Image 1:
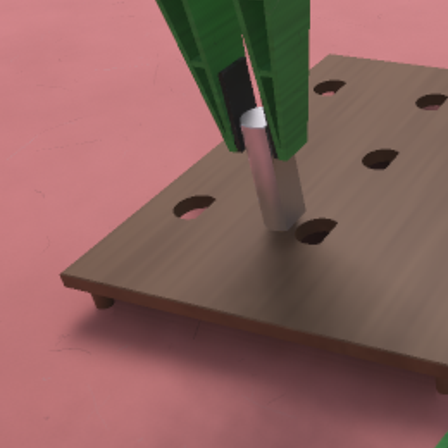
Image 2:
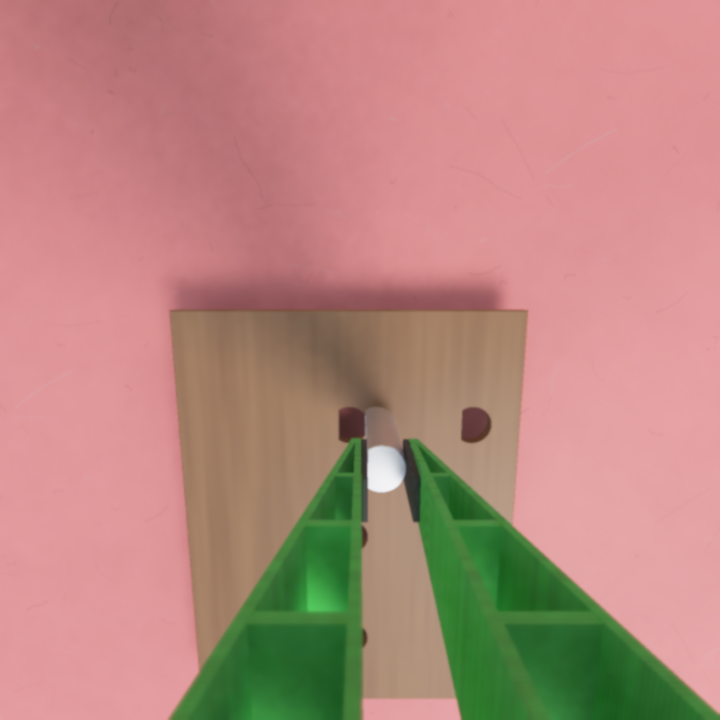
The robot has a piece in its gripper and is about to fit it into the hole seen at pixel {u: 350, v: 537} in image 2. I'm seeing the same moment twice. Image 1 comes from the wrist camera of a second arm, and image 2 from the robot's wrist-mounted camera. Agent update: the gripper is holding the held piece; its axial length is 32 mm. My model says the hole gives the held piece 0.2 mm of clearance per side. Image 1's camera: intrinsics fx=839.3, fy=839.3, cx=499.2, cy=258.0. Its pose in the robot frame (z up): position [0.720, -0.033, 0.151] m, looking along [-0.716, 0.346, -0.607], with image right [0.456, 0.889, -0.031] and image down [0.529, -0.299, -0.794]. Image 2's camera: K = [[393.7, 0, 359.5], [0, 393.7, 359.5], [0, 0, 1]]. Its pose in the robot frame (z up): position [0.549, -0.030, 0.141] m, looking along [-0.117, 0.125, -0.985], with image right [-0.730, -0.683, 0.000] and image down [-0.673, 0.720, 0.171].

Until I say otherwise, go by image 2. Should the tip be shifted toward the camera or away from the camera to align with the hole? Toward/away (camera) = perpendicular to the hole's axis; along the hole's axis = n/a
away

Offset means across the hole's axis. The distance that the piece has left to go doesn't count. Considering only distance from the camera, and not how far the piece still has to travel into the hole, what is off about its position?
It is too close to the camera

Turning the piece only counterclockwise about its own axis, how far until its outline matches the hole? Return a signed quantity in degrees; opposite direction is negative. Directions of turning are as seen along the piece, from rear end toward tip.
0

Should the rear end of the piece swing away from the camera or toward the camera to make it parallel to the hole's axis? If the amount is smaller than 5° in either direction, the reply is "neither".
neither

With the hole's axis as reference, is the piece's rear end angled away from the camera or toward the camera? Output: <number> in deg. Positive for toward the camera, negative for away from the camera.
0

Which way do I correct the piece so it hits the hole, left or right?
left
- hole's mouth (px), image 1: (382, 159)
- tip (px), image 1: (286, 219)
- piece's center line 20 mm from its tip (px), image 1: (272, 157)
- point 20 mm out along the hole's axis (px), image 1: (374, 102)
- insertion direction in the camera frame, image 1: [0.03, 0.79, 0.61]
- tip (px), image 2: (376, 424)
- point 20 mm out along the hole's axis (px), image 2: (348, 577)
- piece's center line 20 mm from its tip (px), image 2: (379, 449)
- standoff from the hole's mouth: 3.1 mm
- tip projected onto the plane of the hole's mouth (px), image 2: (375, 421)
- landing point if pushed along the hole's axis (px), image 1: (288, 228)
